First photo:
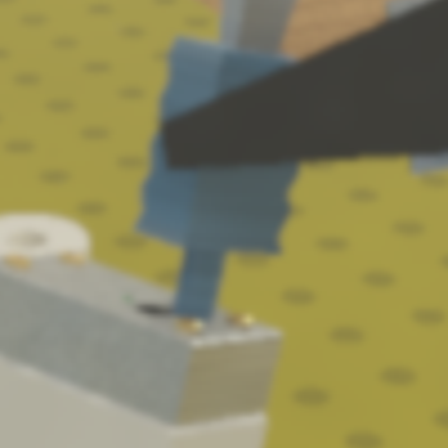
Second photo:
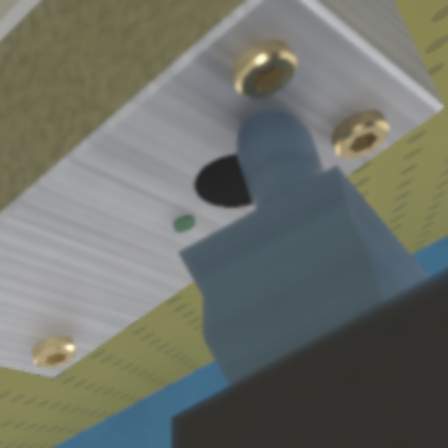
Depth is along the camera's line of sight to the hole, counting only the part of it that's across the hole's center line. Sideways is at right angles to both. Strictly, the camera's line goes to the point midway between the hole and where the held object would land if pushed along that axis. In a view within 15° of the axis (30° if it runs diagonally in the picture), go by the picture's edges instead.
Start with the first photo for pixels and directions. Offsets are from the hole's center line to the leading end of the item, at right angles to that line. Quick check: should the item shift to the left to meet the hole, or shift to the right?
It should shift to the left.

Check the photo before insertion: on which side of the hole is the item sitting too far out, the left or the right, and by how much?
The right, 5.8 mm

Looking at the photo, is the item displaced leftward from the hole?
No

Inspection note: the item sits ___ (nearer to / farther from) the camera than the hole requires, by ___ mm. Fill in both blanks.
Nearer to, 0.8 mm

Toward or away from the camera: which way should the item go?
Away from the camera

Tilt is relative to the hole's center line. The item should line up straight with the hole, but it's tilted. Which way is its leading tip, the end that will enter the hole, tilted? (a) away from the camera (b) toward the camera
b

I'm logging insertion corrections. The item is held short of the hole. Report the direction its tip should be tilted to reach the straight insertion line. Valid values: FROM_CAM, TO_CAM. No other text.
FROM_CAM
